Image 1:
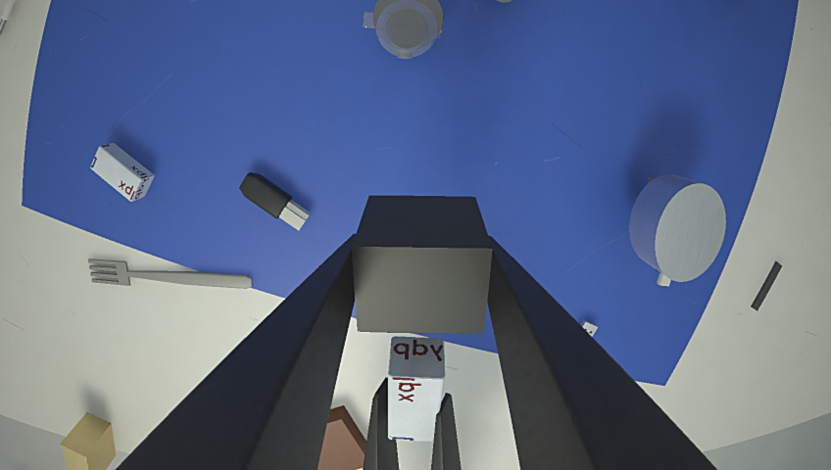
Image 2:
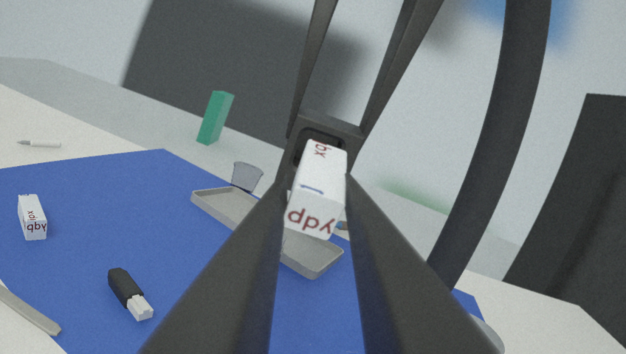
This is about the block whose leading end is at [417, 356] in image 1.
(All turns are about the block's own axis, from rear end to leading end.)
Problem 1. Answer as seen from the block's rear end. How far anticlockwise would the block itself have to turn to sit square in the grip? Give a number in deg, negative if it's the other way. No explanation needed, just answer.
19.1
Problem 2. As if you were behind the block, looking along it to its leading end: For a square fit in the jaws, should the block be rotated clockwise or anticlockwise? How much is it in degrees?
19.1° anticlockwise
